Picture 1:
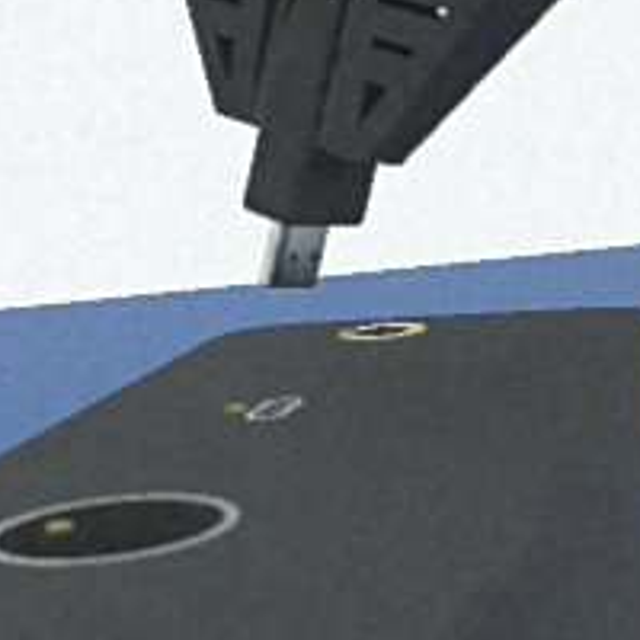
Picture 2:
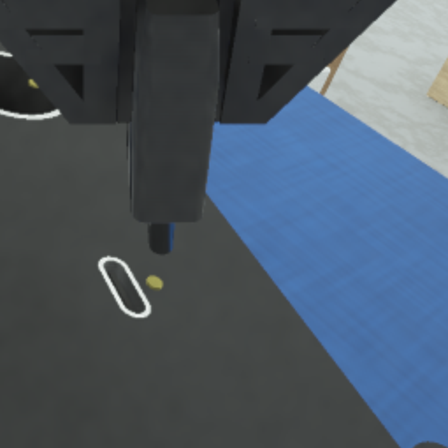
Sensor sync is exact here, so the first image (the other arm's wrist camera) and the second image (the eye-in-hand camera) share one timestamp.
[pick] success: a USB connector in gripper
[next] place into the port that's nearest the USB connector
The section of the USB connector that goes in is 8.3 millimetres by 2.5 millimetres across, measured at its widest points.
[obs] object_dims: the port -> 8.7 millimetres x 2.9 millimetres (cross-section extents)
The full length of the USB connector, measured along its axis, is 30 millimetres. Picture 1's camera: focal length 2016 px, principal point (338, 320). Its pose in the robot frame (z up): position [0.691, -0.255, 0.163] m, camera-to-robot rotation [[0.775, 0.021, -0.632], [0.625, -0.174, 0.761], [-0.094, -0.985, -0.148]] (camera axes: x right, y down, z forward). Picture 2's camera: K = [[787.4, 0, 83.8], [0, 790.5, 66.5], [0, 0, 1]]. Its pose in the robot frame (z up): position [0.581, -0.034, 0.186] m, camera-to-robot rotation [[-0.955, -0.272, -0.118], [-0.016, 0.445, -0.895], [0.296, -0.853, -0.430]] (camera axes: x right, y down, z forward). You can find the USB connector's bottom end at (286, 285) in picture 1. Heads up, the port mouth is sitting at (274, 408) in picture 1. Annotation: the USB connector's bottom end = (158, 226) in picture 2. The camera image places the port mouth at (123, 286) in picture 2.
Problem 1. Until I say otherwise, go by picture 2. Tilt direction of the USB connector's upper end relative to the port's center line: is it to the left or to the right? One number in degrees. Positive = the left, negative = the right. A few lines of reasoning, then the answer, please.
Tip at (158, 226)
20 mm back along its center line: (170, 76)
If it were straight, that would be at (227, 69)
The difference has a component of 48.8 px to the left
At about 10.54 px/mm, that's 48.8 / 10.54 = 4.6 mm
Its upper end leans asin(4.6 / 20) = 13° that way, so its tip points to the right
So: 13
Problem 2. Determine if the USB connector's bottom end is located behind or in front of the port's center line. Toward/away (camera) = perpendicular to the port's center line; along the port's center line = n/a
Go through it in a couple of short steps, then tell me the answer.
Picture 2: tip at (158, 226), port at (123, 286)
Picture 1: tip at (286, 285), port at (274, 408)
Let g be the gap along the axis, d the offset away from picture 2's camera, and s the offset to the right in picture 2
s ≈ 0.9 mm
In picture 2 it looks 7.2 mm out along the axis: 0.78 g + 0.63 d = 7.2
In picture 1 it looks 12.3 mm out along the axis: 0.98 g - 0.1 d + 0.16 s = 12.3
Solving: g = 12.0 mm, d = -3.5 mm
So: in front
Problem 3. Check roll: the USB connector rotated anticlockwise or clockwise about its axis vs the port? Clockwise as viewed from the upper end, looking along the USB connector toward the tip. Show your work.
Across its tip, its midline runs from (147, 226) to (170, 226)
Matched to the port, that would run from (148, 230) to (169, 223)
So it's rolled about 22° clockwise
So: clockwise
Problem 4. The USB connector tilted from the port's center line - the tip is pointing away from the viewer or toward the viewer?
away
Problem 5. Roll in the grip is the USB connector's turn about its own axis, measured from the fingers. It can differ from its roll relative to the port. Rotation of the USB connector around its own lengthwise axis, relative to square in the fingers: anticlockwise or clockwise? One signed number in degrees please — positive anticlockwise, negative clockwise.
0
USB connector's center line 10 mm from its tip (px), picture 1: (309, 189)
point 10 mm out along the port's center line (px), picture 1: (264, 310)
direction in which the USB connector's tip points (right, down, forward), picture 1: [-0.23, 0.95, 0.21]
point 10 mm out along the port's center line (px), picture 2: (151, 221)
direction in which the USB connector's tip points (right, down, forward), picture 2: [0.00, 0.82, 0.57]
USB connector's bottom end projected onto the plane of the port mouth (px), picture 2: (123, 307)
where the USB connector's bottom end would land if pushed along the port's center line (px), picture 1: (298, 401)
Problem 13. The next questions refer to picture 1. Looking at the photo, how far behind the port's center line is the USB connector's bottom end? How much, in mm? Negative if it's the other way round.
2.5
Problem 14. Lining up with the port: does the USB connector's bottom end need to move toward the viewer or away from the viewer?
toward
